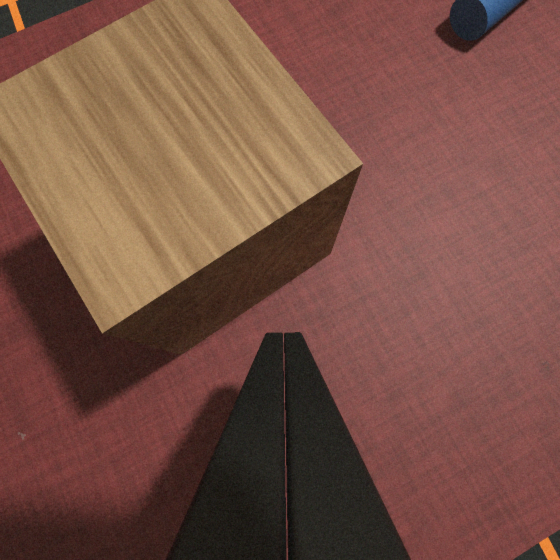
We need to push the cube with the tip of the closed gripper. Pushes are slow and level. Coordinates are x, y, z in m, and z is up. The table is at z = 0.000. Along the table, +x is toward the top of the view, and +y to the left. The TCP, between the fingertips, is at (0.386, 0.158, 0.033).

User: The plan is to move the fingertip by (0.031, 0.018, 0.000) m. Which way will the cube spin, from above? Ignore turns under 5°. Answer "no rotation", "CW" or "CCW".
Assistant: no rotation

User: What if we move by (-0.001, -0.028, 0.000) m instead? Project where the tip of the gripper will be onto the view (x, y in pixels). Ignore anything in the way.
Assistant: (399, 357)
